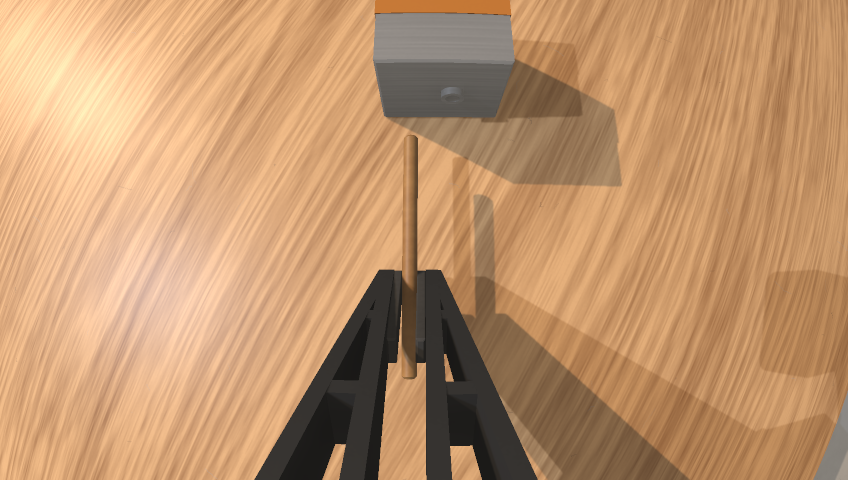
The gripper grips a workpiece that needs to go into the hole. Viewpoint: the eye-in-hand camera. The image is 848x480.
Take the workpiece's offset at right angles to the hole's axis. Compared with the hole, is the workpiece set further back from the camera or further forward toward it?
Further forward
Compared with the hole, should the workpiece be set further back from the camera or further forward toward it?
Further back
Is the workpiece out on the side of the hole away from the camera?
No
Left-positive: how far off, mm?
12.3 mm
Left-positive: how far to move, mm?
-12.3 mm
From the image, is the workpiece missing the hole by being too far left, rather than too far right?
Yes
